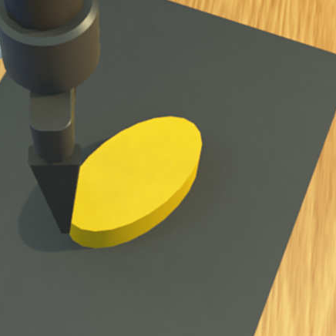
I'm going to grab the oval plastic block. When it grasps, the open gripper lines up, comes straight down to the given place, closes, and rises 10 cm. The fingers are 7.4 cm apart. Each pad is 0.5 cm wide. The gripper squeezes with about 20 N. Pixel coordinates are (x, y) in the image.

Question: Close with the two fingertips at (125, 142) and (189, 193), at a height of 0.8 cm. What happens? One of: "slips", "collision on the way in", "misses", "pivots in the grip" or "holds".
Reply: holds
